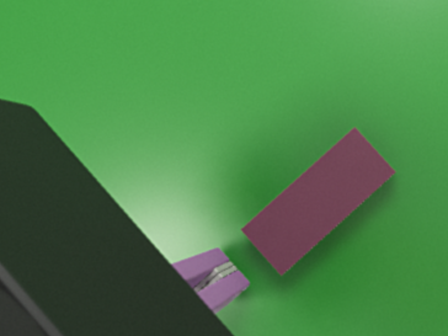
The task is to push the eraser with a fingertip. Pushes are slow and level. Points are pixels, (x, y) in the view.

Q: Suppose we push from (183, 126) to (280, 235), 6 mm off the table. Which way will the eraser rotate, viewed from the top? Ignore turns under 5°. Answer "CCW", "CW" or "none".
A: CCW
